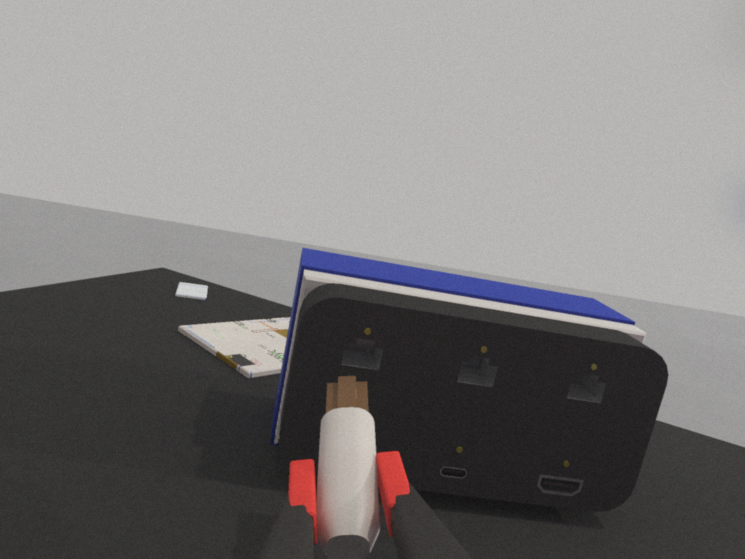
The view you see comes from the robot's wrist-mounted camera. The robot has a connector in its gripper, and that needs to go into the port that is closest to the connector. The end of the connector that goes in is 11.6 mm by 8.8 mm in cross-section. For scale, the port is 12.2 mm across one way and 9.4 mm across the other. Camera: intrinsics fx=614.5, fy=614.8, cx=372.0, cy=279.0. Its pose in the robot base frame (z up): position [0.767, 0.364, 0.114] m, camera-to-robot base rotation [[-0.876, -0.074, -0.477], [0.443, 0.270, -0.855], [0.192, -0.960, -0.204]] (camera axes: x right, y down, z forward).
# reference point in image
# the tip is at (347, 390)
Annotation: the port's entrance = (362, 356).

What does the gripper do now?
Swing the connector's back end 6 deg to the right and 14 deg toward the viewer, pivoting on its tip. Twist it 14 deg clockwise, as seen from its back end. Move the connector 6.4 mm to the right and 3.5 mm toward the viewer. Then push it straight in.
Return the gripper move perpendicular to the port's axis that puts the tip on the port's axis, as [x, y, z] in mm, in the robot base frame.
[-4.4, 1.7, 5.6]
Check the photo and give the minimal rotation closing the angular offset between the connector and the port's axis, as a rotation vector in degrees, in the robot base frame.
[14, -5, 1]
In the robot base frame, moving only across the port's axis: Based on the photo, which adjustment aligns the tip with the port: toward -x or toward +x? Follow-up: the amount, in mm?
-x, 4.4 mm
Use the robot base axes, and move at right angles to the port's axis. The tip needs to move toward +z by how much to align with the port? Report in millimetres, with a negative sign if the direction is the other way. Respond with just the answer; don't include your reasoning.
5.6
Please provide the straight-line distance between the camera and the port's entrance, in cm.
19.6 cm
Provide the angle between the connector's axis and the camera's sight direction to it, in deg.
38 deg
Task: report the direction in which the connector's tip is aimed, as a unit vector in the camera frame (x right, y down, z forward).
[-0.04, -0.46, 0.89]
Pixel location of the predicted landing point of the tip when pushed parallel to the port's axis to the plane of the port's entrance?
(344, 371)
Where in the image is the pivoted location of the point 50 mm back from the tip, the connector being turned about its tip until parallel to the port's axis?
(362, 484)
